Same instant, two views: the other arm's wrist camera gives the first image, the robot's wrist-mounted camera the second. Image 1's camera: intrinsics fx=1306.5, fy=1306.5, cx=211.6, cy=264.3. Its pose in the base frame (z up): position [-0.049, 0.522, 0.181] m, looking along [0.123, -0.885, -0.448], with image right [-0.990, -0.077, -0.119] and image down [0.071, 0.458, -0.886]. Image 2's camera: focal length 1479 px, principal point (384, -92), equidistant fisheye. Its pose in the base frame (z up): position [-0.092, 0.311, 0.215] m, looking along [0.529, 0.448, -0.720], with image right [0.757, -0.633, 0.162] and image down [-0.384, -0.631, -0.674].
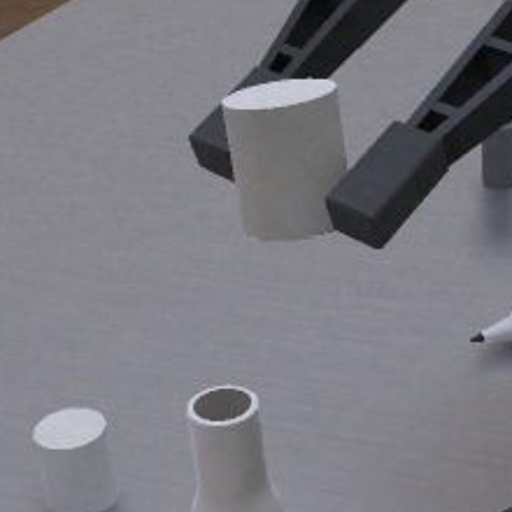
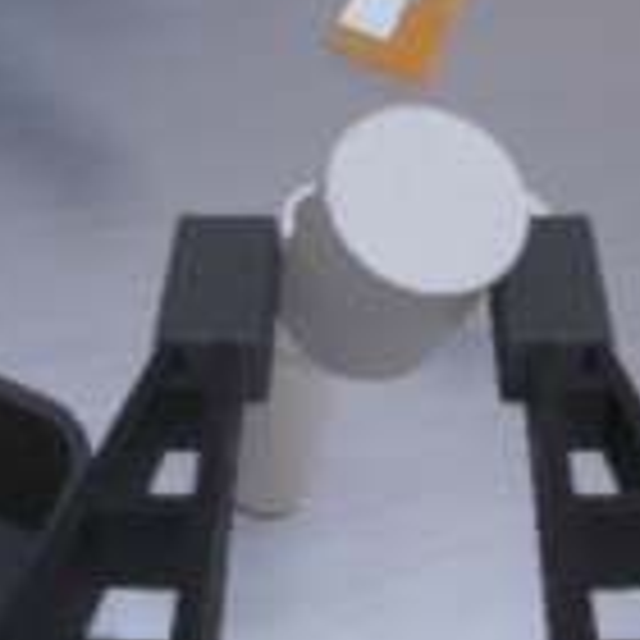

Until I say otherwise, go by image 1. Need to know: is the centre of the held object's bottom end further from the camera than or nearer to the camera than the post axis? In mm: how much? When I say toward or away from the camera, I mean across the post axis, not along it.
further, 14 mm
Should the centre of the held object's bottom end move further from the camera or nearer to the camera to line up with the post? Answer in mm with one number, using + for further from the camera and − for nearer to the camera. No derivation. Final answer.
-14
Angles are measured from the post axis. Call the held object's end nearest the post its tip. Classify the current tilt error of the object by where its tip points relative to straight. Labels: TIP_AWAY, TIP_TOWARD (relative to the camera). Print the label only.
TIP_TOWARD
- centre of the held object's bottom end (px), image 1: (298, 222)
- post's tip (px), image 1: (222, 404)
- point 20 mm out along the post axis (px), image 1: (205, 283)
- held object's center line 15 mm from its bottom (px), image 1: (283, 124)
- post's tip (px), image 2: (331, 222)
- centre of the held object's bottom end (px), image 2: (362, 297)
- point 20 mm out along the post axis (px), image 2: (358, 117)
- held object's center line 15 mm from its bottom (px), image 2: (411, 223)
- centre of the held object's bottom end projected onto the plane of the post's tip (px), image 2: (331, 391)
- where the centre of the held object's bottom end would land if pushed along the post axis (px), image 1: (310, 343)
